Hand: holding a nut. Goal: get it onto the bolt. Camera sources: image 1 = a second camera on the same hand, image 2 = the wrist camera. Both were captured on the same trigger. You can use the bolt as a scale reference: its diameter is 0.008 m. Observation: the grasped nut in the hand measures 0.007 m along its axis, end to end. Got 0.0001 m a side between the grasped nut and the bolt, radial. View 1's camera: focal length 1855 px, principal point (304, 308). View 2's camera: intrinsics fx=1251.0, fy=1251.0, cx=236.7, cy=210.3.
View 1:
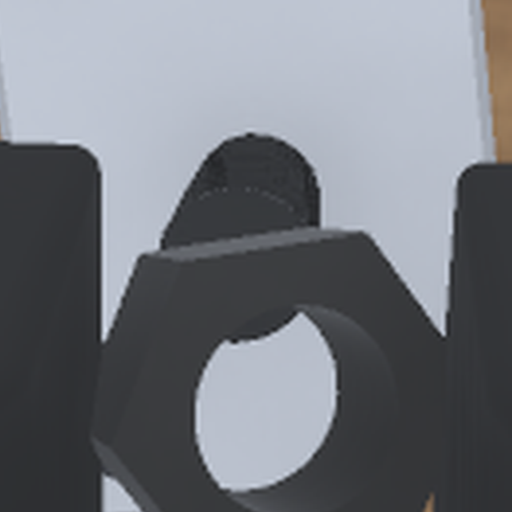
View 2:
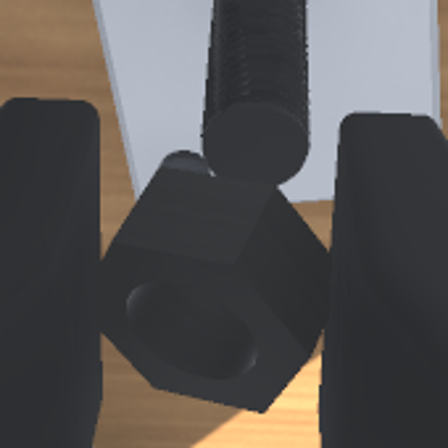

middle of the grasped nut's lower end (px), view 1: (244, 392)
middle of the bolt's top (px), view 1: (236, 266)
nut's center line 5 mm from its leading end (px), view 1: (283, 406)
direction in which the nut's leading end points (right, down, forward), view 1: [-0.33, -0.07, 0.94]
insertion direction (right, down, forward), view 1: [0.01, -0.20, 0.98]
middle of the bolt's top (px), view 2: (255, 148)
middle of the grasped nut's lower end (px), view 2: (234, 250)
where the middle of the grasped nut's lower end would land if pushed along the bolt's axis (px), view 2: (240, 118)
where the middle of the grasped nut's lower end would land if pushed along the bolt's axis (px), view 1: (257, 319)
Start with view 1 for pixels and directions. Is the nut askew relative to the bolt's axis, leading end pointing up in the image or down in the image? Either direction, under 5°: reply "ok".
down
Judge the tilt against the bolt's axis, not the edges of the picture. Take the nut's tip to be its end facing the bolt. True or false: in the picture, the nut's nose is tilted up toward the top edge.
False
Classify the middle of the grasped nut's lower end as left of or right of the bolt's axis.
right
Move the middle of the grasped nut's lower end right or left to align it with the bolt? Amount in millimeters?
1 mm left
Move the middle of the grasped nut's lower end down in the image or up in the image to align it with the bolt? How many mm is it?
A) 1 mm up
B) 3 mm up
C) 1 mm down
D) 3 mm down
B
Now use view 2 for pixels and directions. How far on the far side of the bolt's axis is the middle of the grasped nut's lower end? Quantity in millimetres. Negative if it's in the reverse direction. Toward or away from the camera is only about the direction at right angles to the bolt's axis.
-3
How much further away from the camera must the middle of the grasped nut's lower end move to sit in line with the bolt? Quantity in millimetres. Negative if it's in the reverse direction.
3
